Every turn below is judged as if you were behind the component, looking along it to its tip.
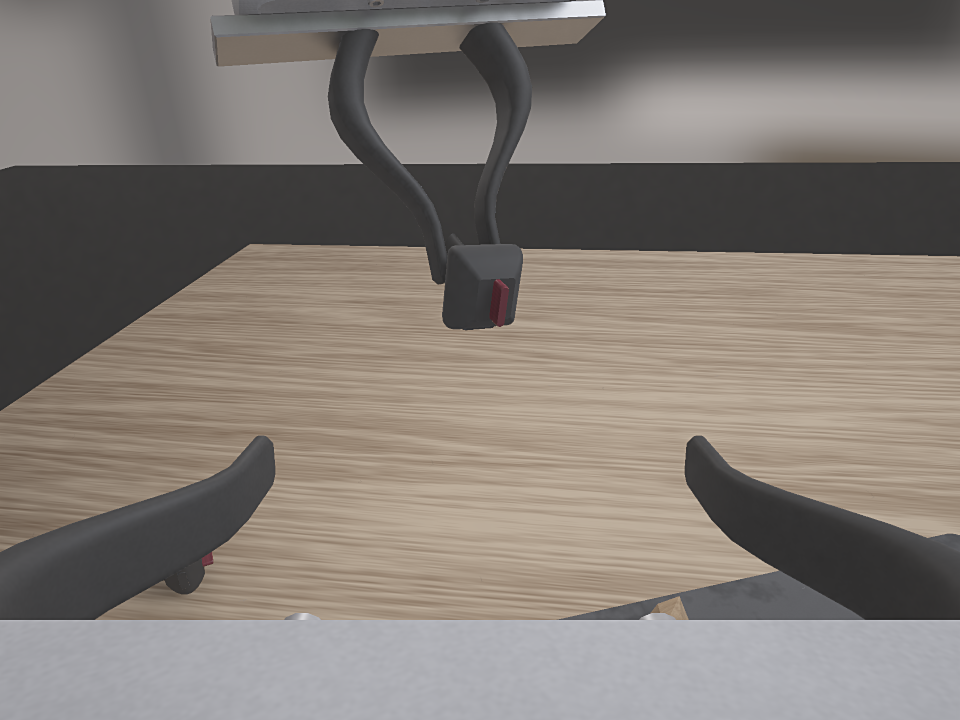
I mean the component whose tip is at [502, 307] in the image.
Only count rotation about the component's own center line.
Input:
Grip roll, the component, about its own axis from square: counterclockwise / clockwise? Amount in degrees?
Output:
counterclockwise, 7°
